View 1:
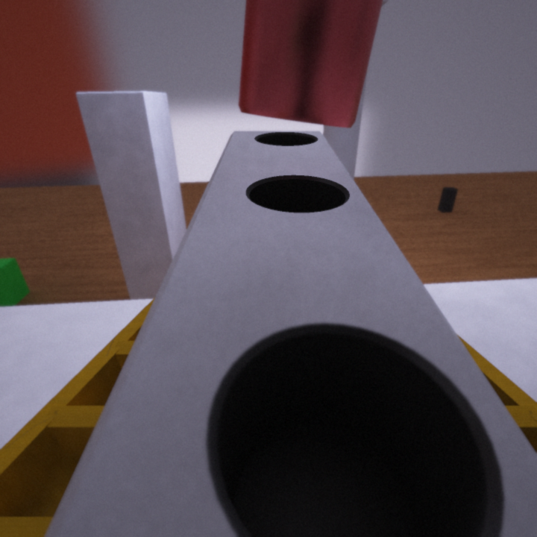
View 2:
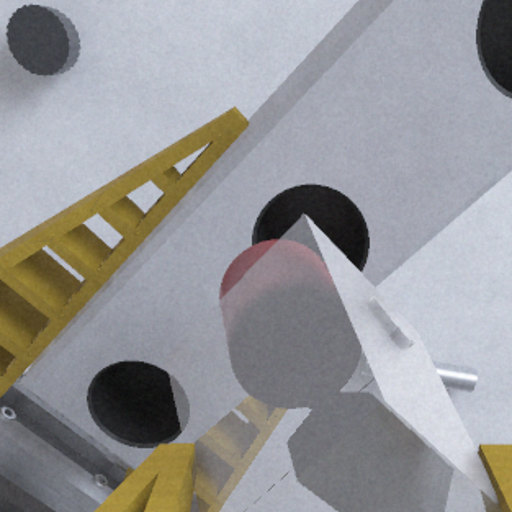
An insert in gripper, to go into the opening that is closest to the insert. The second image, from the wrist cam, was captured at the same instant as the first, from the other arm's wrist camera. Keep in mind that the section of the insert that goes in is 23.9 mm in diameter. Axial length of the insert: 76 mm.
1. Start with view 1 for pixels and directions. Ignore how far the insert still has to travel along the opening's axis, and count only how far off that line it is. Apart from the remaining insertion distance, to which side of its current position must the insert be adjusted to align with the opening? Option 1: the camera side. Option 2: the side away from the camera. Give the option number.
2

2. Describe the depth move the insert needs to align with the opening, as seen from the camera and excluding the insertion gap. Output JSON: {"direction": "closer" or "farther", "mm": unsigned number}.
{"direction": "farther", "mm": 8.2}

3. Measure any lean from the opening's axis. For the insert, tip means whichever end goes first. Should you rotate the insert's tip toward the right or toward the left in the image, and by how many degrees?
Toward the right, 7°

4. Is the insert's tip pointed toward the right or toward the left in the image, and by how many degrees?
Toward the left, 7°

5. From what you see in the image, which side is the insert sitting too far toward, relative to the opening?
The left

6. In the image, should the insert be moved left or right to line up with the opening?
Right

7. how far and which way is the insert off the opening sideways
1.1 mm left

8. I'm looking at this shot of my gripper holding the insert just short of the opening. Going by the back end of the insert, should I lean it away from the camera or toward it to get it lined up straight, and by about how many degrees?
Toward the camera, 8°

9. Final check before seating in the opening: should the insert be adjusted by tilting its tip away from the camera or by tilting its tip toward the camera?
It should be adjusted by tilting its tip 8° away from the camera.
